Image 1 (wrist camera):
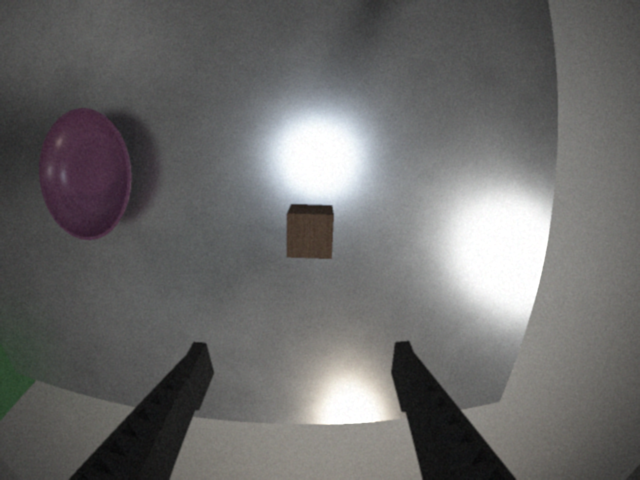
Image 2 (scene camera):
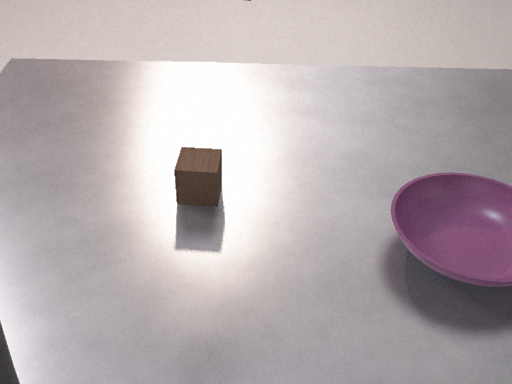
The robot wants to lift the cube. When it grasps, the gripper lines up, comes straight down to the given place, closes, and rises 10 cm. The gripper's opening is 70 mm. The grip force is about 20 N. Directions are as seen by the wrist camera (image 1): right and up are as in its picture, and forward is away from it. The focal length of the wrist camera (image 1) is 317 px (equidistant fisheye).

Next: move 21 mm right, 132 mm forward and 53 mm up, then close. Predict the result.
A finger hits the cube on the way in.

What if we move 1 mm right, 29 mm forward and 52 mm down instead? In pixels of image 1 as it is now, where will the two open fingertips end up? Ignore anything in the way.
(239, 426) and (374, 427)

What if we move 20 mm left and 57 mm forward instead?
(210, 320) and (333, 321)
